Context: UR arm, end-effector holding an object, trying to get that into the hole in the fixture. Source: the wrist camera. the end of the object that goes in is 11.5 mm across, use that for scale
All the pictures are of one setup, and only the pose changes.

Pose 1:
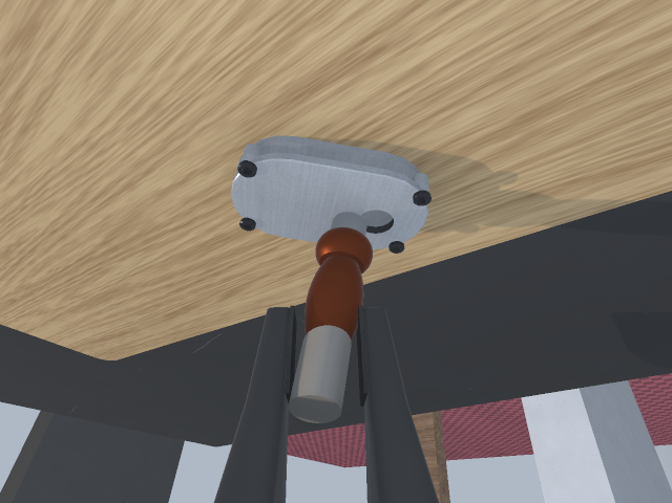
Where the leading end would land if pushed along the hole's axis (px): (349, 221)
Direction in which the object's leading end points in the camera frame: [0.18, -0.78, 0.60]
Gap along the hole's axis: 0.7 mm

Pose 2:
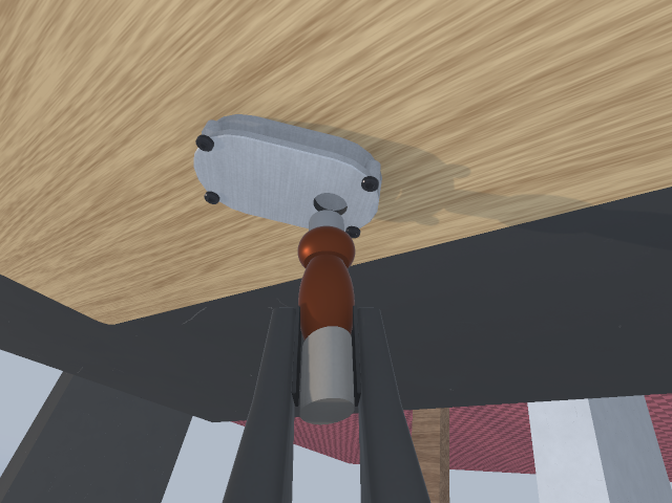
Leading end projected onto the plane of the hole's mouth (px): (330, 205)
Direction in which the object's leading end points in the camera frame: [0.00, -0.80, 0.60]
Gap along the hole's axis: 7.3 mm

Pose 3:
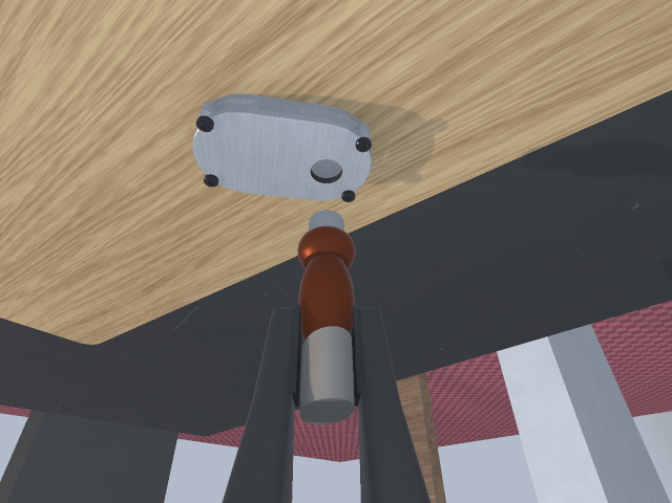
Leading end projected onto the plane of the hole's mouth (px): (326, 171)
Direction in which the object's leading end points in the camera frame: [0.00, -0.80, 0.60]
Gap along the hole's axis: 23.6 mm

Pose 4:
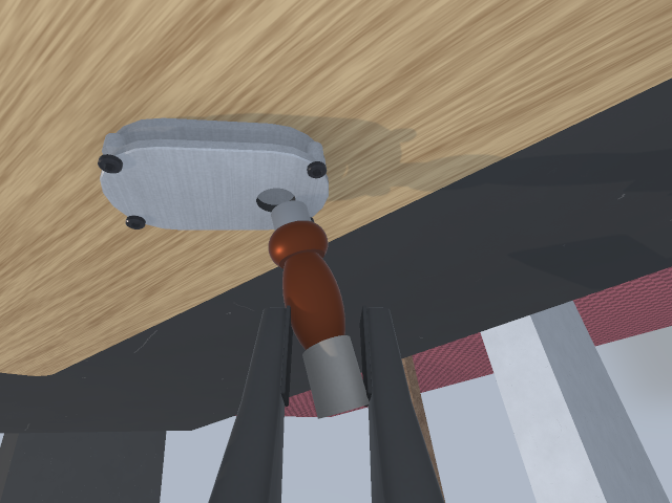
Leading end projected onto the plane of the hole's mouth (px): (288, 207)
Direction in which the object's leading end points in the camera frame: [-0.27, -0.88, 0.38]
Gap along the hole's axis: 1.3 mm

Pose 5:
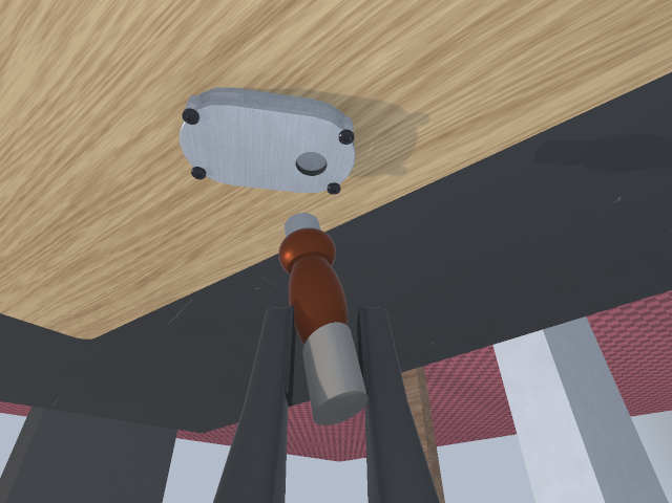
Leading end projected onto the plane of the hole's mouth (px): (304, 165)
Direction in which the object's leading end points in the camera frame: [-0.19, -0.77, 0.61]
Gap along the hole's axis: 28.7 mm
